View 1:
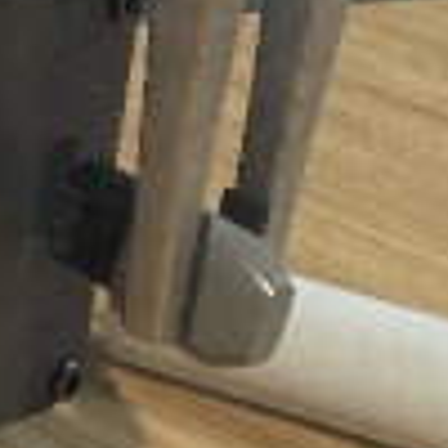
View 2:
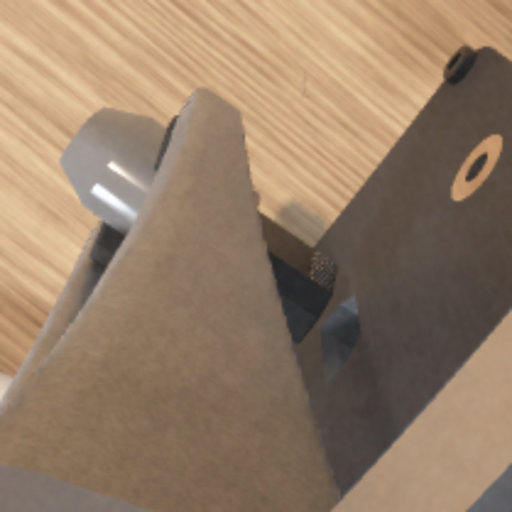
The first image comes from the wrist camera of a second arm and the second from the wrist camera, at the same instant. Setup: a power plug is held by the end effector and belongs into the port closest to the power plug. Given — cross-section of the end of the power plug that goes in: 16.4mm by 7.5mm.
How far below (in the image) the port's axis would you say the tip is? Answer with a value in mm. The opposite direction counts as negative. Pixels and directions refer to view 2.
-2.4
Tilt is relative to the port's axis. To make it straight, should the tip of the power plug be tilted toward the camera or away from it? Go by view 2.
The tip should be tilted 8° away from the camera.
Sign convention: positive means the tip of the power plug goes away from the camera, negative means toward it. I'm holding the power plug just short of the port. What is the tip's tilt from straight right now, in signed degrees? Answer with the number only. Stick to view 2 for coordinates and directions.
-8
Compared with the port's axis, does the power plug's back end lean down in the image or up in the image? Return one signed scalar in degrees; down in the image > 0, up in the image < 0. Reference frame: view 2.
-1
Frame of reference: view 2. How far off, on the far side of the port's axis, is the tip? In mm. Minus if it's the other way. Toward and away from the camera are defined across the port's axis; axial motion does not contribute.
0.0
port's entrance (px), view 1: [55, 192]
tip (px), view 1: [69, 209]
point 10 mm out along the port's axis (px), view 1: [105, 212]
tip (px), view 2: [319, 300]
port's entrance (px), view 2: [339, 335]
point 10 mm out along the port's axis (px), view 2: [279, 296]
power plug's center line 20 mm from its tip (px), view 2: [196, 215]
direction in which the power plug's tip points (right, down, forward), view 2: [0.82, 0.58, -0.02]
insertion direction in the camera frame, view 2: [0.81, 0.58, 0.11]
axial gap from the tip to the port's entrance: 5.0 mm
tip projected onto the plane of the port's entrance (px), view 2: [349, 320]
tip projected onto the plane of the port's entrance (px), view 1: [44, 199]
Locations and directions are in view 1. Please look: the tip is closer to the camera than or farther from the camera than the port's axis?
closer
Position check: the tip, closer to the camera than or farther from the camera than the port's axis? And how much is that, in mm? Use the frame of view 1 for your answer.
1.8 mm closer
